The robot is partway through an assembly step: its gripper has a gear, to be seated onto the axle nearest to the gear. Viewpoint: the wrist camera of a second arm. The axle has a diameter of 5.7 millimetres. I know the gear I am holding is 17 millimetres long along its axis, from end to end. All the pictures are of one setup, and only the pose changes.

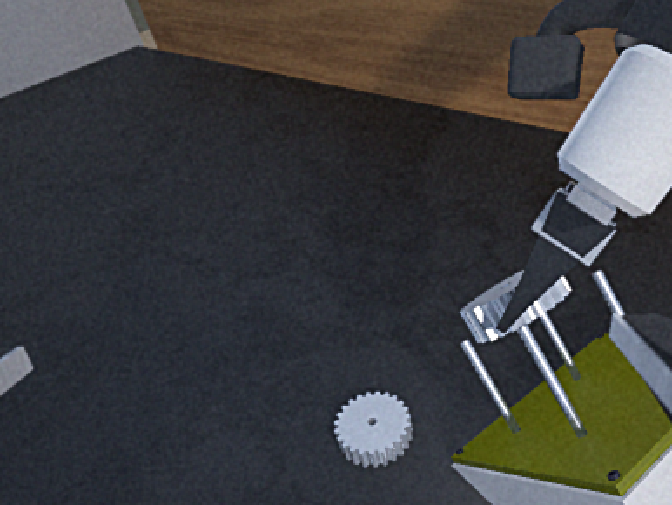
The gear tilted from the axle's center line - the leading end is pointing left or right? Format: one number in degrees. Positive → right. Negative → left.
0.3
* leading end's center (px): (522, 315)
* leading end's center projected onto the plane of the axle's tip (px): (527, 324)
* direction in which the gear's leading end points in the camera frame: [0.52, 0.84, 0.16]

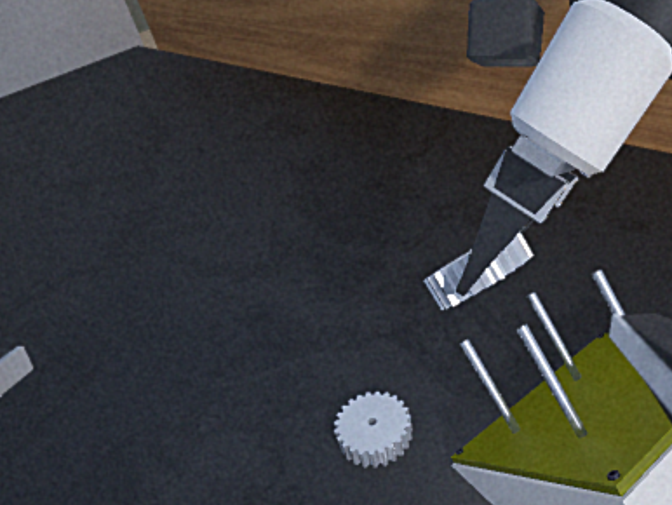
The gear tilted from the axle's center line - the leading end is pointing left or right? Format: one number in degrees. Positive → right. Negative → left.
0.7
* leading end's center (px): (485, 282)
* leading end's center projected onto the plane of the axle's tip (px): (513, 330)
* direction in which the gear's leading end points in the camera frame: [0.52, 0.84, 0.15]

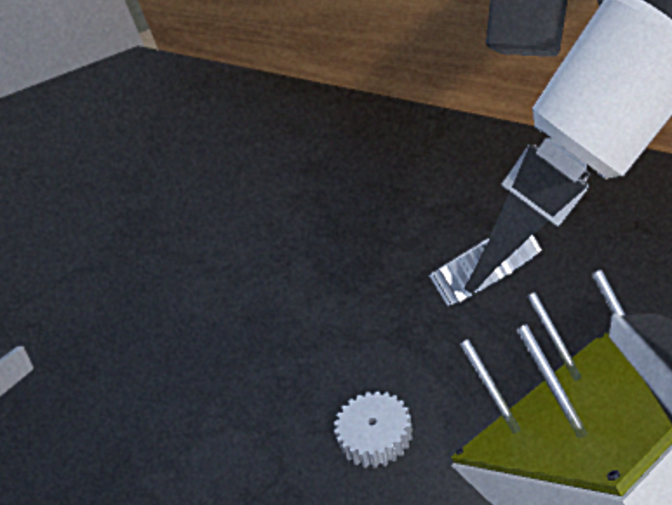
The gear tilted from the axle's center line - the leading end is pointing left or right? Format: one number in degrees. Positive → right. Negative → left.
0.5
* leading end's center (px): (492, 277)
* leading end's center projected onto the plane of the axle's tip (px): (521, 327)
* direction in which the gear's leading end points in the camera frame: [0.52, 0.84, 0.15]
